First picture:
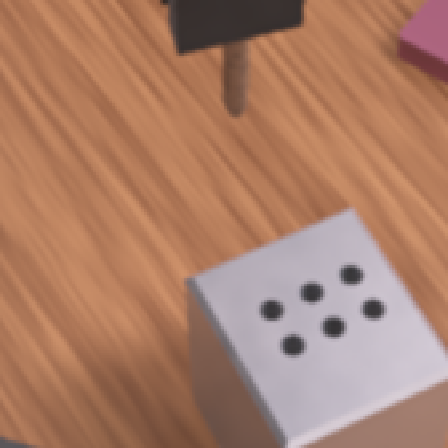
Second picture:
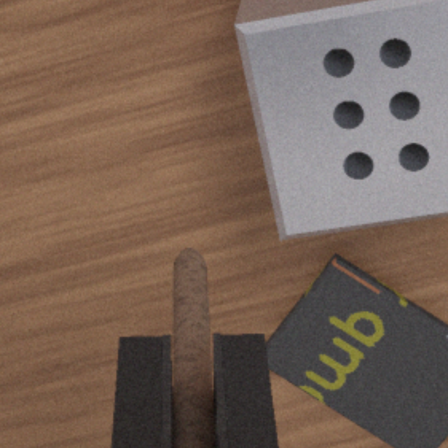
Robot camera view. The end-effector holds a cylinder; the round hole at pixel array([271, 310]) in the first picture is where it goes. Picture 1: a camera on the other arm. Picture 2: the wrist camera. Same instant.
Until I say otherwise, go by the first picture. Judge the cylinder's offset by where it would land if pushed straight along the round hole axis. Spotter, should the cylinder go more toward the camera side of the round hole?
Yes
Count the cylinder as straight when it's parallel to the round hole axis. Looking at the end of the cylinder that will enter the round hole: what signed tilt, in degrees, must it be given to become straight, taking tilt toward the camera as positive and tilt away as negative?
7°
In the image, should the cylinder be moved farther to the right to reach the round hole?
Yes
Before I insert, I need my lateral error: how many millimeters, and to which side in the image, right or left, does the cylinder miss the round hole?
6.0 mm, left
